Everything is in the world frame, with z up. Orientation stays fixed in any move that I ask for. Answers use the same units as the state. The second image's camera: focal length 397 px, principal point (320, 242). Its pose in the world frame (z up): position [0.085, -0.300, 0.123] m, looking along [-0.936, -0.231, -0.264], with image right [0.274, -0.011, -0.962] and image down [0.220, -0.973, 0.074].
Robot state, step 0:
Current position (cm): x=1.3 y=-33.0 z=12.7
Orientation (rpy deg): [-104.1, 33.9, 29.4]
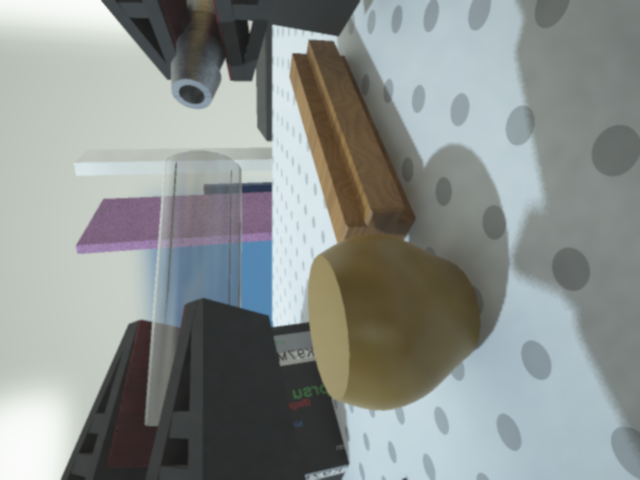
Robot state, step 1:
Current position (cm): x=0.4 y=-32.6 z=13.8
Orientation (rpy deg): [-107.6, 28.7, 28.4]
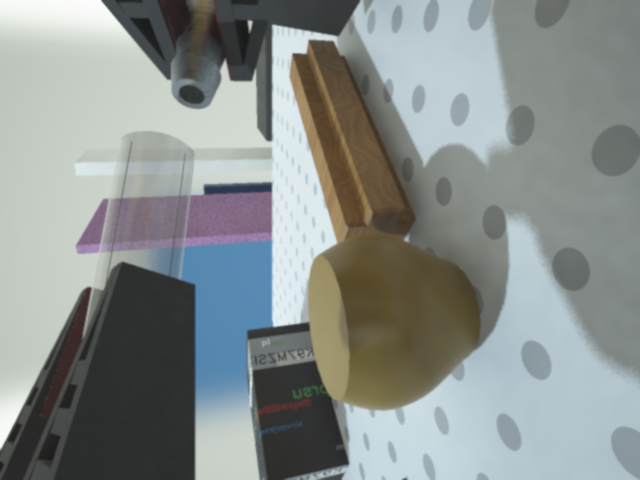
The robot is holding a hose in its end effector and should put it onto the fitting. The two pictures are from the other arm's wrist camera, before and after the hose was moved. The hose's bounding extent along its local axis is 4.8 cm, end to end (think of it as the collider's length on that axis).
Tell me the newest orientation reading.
[-107.6, 28.7, 28.4]
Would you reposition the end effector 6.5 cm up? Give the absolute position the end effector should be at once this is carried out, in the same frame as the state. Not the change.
x=0.4 y=-32.6 z=20.3
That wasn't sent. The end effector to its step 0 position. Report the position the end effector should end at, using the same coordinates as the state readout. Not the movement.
x=1.3 y=-33.0 z=12.7
